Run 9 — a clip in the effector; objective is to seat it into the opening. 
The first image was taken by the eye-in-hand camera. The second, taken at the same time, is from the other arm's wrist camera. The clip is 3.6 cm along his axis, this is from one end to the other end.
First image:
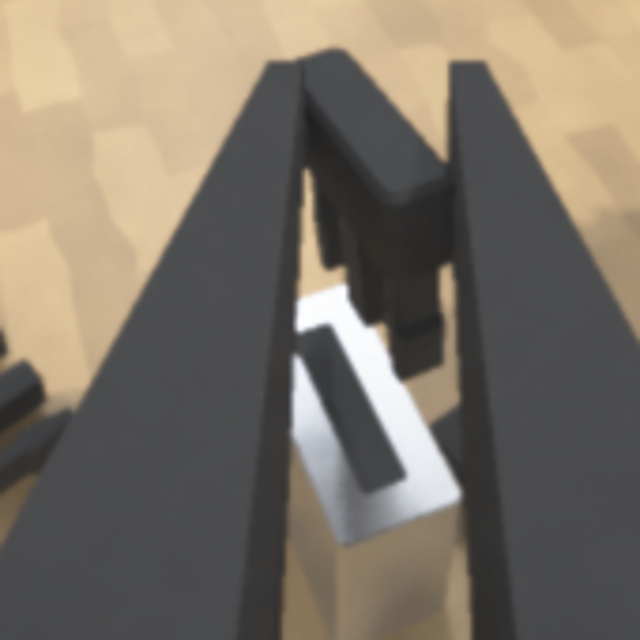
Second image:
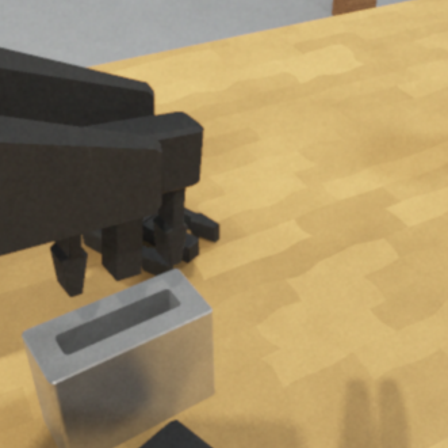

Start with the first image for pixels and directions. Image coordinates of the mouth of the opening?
(346, 402)

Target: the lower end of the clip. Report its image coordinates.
(378, 309)

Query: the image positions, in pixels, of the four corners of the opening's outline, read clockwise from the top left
(287, 334), (331, 319), (410, 478), (363, 496)

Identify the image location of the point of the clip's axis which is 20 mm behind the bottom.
(370, 206)

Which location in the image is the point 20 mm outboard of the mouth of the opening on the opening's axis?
(348, 323)

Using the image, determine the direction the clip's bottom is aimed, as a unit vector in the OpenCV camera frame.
[0.06, 0.83, 0.55]

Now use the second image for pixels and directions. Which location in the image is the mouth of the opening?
(119, 320)

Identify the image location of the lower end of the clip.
(121, 271)

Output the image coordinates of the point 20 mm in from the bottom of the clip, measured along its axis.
(122, 196)

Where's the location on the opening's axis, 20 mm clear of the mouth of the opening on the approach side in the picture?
(111, 260)

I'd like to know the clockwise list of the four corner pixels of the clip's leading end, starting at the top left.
(56, 280), (166, 247), (181, 262), (70, 298)

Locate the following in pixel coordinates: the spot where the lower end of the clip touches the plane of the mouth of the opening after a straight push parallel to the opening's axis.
(129, 331)

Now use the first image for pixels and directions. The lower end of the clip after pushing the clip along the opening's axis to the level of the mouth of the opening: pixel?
(374, 391)

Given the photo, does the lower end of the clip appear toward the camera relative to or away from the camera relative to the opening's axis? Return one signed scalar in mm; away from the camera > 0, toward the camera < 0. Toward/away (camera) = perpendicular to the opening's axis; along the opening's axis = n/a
+2.3

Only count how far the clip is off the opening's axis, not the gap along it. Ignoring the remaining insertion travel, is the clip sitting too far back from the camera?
Yes.

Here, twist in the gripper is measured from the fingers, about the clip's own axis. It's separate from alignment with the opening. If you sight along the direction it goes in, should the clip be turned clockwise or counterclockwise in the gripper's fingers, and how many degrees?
Clockwise, 25.9 degrees

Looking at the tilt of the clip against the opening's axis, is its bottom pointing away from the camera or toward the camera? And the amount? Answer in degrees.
6.0 degrees toward

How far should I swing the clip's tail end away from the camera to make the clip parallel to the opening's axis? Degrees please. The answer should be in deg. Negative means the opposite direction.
-6.0

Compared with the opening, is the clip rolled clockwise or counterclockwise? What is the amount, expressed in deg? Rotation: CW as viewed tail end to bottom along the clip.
2.2 degrees counterclockwise

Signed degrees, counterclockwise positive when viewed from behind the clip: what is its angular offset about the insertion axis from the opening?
+2.2

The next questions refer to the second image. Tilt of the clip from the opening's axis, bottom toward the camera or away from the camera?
toward

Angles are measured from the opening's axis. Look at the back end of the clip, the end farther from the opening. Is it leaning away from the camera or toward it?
Away
